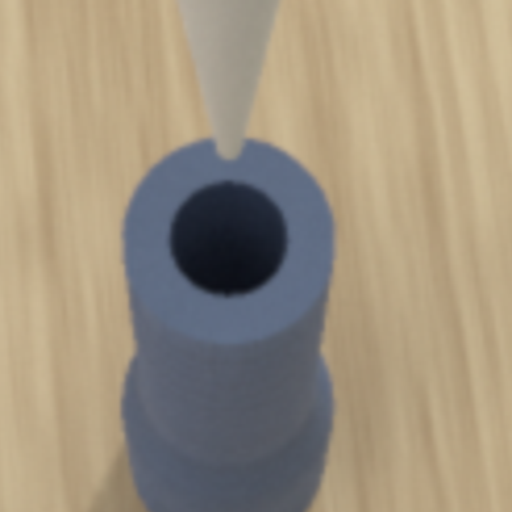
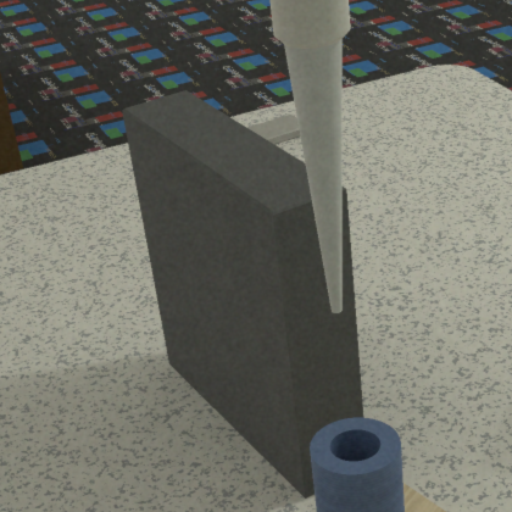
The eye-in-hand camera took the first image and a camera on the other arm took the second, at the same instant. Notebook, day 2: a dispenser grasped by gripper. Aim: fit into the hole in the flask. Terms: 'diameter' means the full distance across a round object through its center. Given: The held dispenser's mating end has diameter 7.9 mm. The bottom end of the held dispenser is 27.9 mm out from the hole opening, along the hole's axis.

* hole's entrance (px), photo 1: (228, 238)
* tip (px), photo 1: (229, 147)
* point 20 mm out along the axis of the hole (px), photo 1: (229, 156)
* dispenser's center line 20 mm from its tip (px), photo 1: (228, 37)
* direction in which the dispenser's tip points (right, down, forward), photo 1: [0.00, 0.28, 0.96]
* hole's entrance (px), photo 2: (355, 445)
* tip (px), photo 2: (336, 310)
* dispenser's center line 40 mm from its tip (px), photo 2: (314, 60)
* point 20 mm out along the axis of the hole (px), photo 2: (347, 347)
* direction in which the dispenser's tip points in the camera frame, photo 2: [0.07, 0.81, 0.58]
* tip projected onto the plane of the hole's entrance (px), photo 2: (348, 451)
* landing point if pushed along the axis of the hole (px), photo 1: (228, 264)

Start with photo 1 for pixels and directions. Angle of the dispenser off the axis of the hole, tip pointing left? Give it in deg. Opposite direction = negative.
0

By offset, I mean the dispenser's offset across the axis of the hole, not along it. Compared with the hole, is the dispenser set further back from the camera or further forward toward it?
Further forward

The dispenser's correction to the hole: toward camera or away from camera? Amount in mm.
Away from camera, 1.9 mm.

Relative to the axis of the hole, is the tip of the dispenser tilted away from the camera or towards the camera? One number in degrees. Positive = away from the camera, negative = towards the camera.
0

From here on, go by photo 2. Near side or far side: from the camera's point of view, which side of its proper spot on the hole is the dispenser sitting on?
Near side
